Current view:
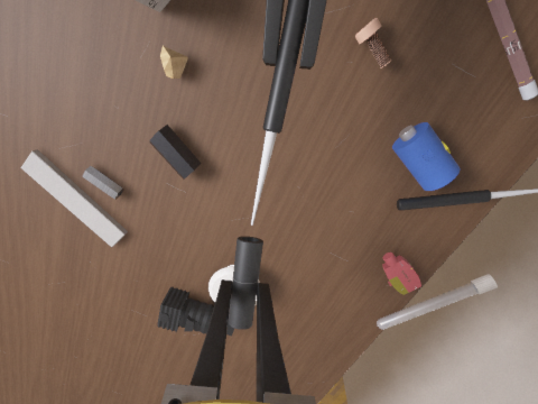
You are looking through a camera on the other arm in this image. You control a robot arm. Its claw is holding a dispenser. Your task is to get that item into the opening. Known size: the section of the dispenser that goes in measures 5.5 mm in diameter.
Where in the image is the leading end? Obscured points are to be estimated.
(252, 224)
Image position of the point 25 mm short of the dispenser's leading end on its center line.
(261, 181)
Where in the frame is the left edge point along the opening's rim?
(241, 238)
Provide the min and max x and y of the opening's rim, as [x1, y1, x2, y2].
[241, 237, 258, 241]
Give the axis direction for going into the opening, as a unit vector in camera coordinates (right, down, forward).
[-0.11, 0.95, 0.28]
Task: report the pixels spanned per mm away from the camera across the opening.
0.4
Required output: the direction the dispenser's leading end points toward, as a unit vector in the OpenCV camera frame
[-0.19, 0.90, 0.39]
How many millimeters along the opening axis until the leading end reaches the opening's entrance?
8 mm
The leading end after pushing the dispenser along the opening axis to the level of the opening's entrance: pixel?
(250, 238)
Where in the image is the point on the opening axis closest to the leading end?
(252, 225)
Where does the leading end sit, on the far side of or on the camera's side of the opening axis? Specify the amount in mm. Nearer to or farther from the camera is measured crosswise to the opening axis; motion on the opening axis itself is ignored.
Can't tell exactly from this view: probably between 6 mm to the camera's side and 5 mm to the far side. I'd look again from closer, or from another side.
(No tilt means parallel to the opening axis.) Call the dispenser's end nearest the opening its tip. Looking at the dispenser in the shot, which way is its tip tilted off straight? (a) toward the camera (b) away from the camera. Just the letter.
b
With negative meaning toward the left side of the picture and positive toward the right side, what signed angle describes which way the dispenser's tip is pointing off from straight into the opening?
-5°
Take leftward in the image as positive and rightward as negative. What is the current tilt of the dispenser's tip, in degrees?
5°
